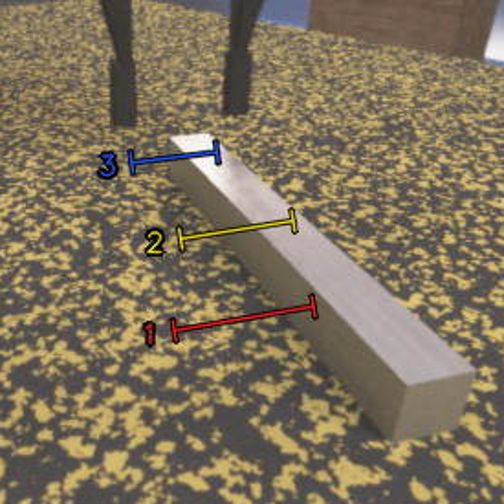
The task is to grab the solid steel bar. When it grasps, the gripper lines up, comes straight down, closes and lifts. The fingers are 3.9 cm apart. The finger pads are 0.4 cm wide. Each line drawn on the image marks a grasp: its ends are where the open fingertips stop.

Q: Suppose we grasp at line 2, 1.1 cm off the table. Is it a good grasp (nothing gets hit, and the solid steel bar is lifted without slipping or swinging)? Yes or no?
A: Yes
